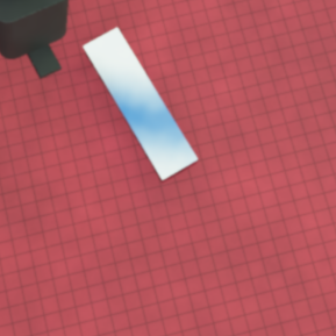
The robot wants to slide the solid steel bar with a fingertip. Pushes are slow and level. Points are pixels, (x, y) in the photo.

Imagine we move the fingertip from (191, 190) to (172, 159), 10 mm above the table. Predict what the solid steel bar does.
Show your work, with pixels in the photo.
In the photo, it goes mostly up.
The center of mass is at (139, 104).
The push's line passes through the center of mass.
Pushing up, through the center of mass, slides it with almost no turn.
Answer: It slides along with almost no turn.
